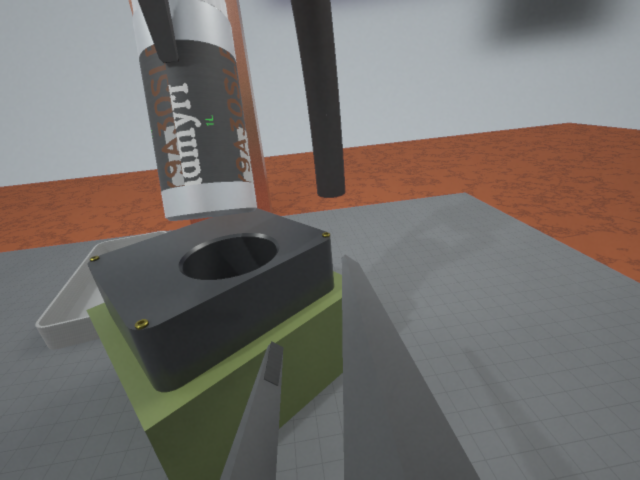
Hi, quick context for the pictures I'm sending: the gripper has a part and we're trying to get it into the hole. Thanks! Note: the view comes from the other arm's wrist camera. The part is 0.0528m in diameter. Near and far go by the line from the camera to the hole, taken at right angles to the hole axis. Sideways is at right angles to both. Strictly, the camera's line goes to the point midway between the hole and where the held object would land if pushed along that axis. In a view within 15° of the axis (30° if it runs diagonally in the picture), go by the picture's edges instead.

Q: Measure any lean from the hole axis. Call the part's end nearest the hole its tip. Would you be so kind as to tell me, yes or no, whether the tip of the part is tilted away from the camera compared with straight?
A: No

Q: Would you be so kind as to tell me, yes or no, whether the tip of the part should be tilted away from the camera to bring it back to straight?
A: Yes

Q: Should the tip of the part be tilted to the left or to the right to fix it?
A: The tip should be tilted to the right.

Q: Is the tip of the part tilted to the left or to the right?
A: The tip is tilted to the left.

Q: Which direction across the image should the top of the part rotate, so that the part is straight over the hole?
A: Left

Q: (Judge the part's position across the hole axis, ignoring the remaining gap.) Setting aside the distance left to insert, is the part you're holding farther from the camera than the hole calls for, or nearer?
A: Nearer

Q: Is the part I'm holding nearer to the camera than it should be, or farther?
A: It's nearer than it should be.

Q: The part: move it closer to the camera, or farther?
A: Farther

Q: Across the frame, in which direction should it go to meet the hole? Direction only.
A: right

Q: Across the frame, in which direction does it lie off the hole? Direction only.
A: left

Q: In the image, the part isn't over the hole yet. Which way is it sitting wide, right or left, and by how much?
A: Left, 4.6 mm
